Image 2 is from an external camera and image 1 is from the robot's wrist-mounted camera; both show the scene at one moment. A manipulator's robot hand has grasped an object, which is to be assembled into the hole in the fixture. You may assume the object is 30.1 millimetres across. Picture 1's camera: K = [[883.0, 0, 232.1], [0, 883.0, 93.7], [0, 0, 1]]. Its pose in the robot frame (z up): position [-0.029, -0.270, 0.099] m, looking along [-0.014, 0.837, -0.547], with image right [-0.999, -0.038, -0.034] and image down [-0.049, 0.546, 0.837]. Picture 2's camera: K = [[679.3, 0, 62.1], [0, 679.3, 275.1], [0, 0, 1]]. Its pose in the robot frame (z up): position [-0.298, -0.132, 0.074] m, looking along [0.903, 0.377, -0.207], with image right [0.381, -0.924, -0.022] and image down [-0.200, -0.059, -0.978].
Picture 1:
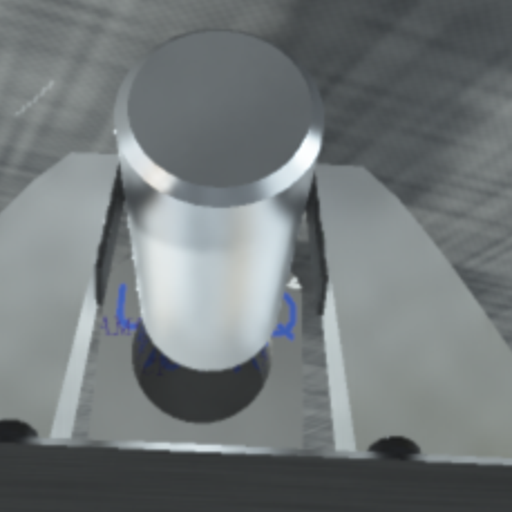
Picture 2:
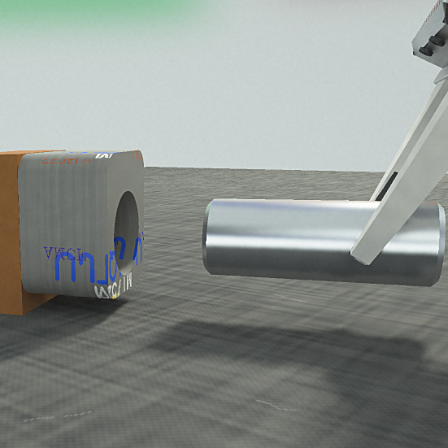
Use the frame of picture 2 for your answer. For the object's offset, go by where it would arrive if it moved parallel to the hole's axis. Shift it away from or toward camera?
Away
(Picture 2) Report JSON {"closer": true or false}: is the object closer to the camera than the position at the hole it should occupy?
{"closer": true}
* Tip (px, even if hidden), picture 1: (210, 303)
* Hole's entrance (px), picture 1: (202, 350)
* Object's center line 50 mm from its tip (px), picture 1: (215, 202)
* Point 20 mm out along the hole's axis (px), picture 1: (203, 324)
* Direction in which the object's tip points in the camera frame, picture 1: [-0.04, 0.54, 0.84]
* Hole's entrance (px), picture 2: (127, 233)
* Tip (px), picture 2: (208, 236)
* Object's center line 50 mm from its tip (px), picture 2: (344, 241)
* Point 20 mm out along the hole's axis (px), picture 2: (174, 234)
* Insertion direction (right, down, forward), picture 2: [-0.92, -0.06, 0.38]
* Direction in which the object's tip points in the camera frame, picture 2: [-0.92, -0.06, 0.38]
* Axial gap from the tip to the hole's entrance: 34.1 mm
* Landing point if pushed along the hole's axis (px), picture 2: (126, 233)
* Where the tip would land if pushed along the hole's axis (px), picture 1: (207, 350)
